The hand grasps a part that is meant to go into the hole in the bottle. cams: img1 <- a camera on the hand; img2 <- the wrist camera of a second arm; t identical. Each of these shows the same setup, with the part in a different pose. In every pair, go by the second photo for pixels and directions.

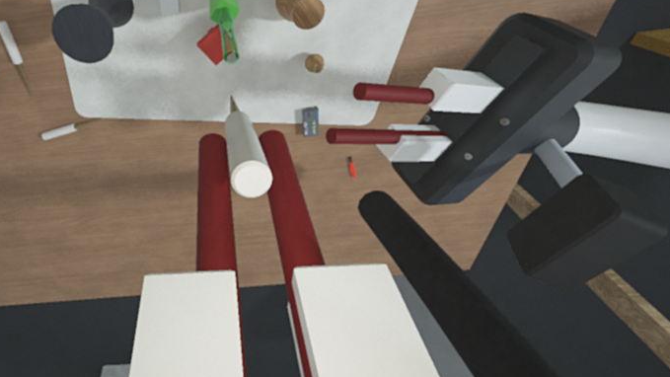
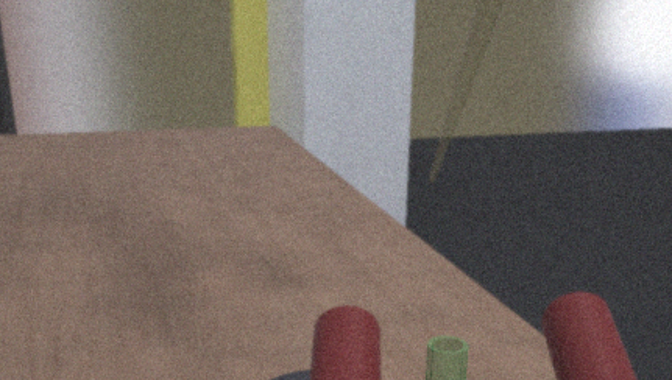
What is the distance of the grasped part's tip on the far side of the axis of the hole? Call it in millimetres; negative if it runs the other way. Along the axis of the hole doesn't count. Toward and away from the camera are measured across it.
0
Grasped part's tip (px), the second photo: (431, 181)
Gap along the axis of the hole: 45 mm

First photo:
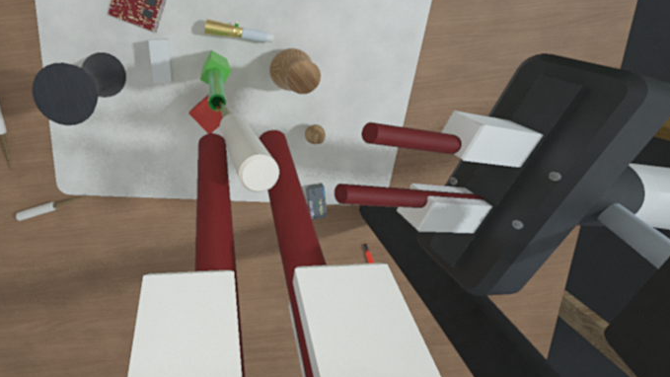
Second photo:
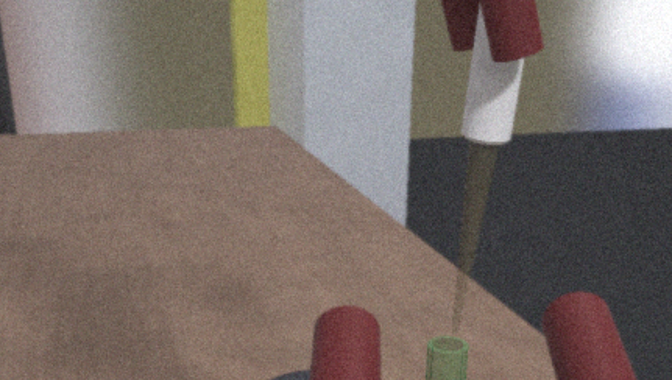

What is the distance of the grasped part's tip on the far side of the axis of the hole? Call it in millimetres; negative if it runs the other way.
-2
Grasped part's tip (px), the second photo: (454, 332)
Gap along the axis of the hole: 4 mm

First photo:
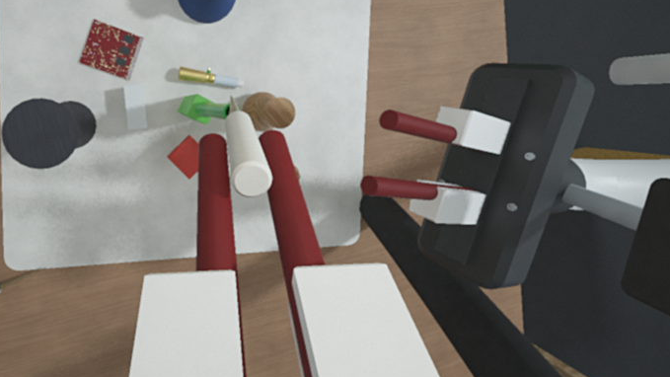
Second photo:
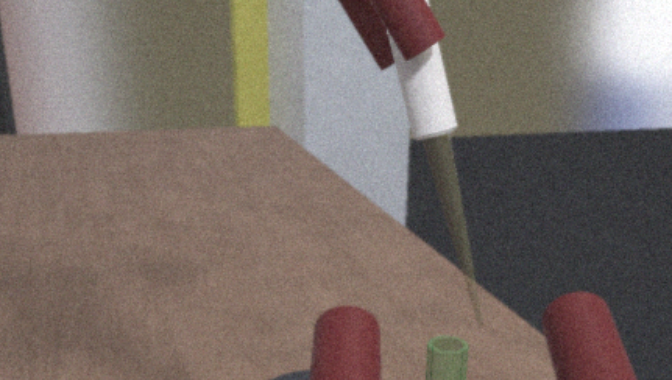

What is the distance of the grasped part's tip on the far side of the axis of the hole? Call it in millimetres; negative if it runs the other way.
+5
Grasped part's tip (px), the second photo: (480, 325)
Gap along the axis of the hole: 4 mm

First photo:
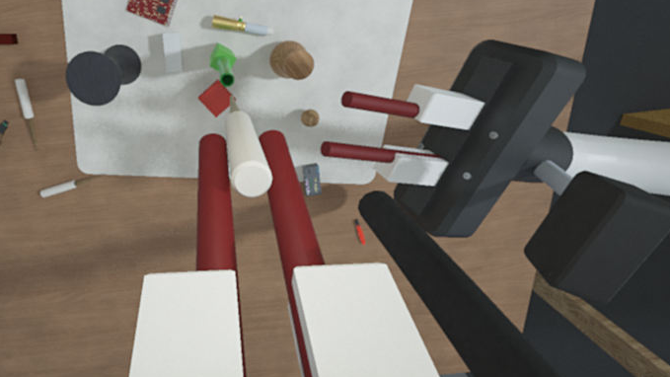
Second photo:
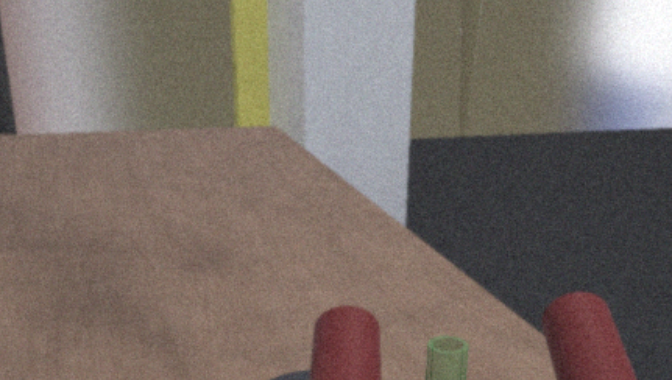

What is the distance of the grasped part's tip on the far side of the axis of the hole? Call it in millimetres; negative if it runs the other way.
0
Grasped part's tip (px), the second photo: (462, 136)
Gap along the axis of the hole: 57 mm

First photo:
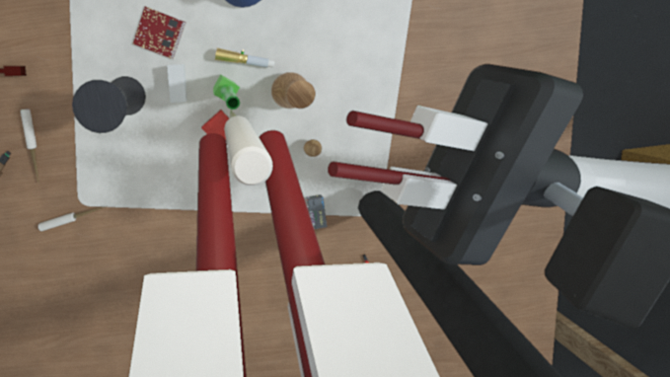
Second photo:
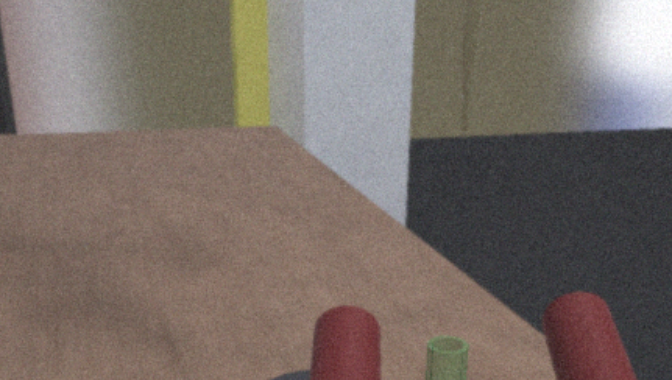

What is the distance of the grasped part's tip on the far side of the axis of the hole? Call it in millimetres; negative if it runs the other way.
+5
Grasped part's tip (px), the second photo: (464, 129)
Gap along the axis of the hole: 58 mm

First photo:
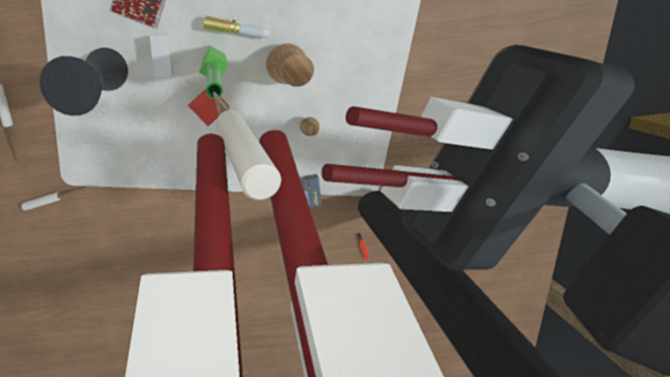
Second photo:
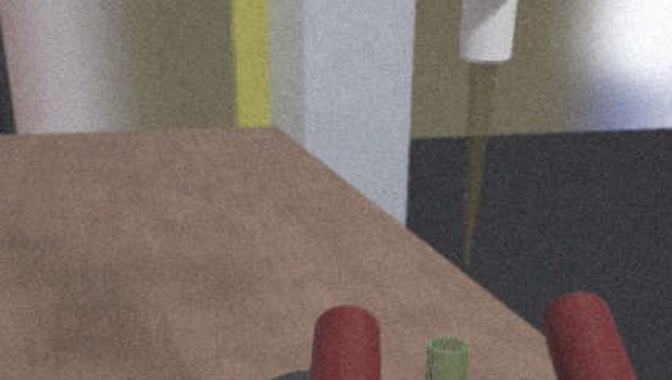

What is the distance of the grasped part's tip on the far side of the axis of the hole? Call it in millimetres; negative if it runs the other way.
+1
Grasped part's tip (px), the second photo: (465, 264)
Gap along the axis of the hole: 23 mm
